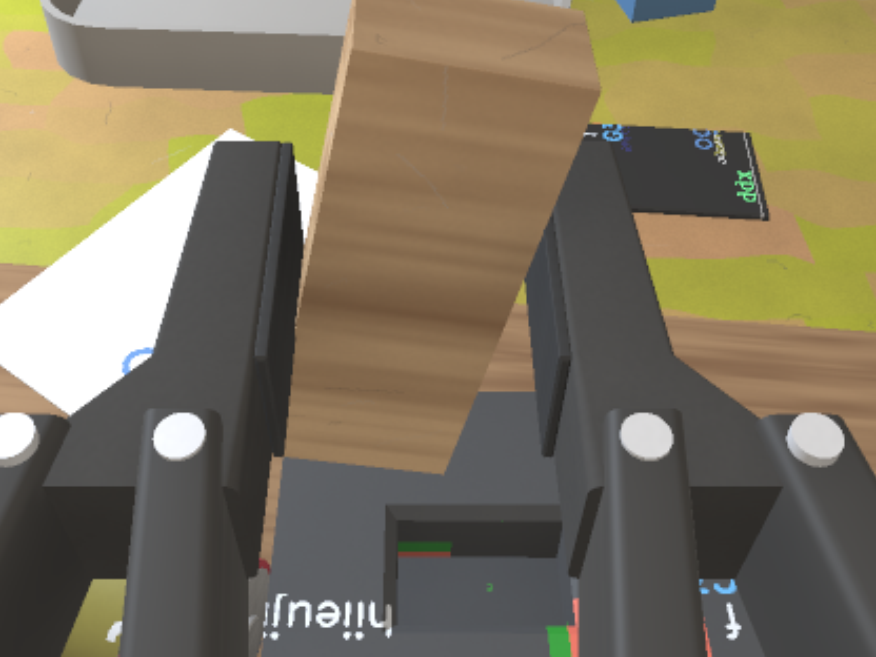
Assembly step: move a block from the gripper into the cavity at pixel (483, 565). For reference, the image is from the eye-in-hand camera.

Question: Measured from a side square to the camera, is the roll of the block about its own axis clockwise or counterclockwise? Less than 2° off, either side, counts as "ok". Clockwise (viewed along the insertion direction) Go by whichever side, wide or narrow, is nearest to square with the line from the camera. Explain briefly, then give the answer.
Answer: Across its lower end, its midline runs from [275, 412] to [442, 432]
Square to the camera, that would run from [278, 398] to [441, 447]
So it's rolled about 12° counterclockwise
=> Counterclockwise
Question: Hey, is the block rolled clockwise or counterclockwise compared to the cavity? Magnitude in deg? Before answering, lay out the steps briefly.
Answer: Across its lower end, its midline runs from [275, 412] to [442, 432]
Matched to the cavity, that would run from [275, 412] to [442, 432]
So it's rolled about 0°
=> 0°
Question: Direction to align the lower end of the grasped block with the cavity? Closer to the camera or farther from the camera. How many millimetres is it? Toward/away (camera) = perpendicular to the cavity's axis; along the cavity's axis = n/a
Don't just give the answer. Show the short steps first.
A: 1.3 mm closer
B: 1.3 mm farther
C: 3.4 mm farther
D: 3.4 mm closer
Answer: Lower end at [359, 422], cavity at [483, 565]
Gap along the axis ≈ 34.8 mm
Pushed straight in, it lands at [366, 543]
Its miss has a component of 19.8 px farther from the camera
Scale that way ≈ 5.74 px/mm
Offset = 19.8 / 5.74 = 3.4 mm
=> D
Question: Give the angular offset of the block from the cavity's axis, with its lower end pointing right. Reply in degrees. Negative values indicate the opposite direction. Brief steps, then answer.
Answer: Lower end at [359, 422]
50 mm back along its center line: [433, 172]
If it were straight, that would be at [344, 165]
The difference has a component of 88.6 px right
At about 8.89 px/mm, that's 88.6 / 8.89 = 10.0 mm
Its tail end leans asin(10.0 / 50) = 12° that way, so its lower end points left
=> -12
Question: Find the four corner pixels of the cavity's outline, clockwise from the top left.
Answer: [396, 514], [564, 515], [577, 620], [395, 620]
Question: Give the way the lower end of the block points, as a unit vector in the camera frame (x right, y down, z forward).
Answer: [-0.20, 0.73, 0.65]
